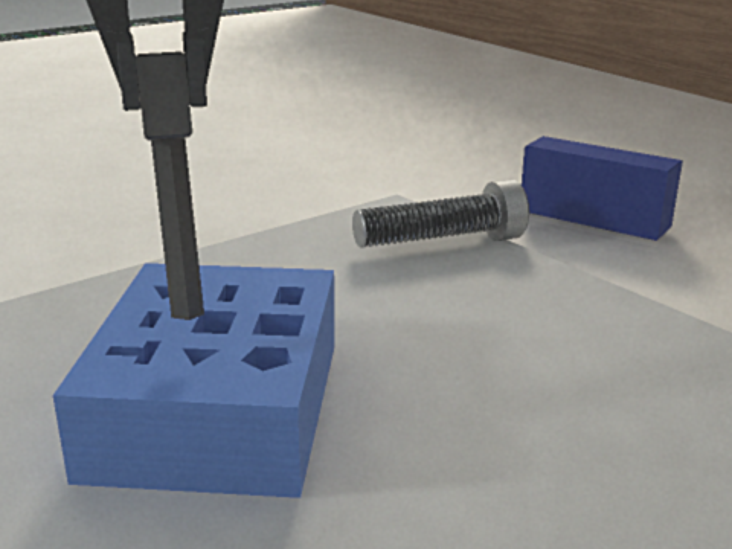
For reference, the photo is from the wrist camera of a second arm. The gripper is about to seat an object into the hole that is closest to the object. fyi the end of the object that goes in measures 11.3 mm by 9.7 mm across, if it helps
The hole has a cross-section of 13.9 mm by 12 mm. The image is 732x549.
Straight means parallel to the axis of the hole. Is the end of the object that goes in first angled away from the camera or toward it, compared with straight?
toward
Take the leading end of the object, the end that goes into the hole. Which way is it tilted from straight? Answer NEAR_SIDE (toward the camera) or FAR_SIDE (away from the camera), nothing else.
NEAR_SIDE
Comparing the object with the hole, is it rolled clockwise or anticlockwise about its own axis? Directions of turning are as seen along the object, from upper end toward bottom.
anticlockwise
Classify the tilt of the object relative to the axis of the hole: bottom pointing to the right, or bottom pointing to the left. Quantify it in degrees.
1° right
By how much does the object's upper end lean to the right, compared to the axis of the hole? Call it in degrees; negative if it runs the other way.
-1
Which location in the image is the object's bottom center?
(188, 317)
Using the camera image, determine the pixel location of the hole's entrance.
(199, 354)
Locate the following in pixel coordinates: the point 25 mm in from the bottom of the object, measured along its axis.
(180, 243)
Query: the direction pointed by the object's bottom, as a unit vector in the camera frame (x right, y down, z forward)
[0.08, 0.98, 0.20]
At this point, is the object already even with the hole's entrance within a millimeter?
no
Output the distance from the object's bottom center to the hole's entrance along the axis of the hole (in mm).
13.6
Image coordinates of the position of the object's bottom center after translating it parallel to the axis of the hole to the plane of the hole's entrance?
(191, 353)
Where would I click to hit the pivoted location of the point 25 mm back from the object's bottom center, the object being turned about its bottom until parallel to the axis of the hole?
(182, 248)
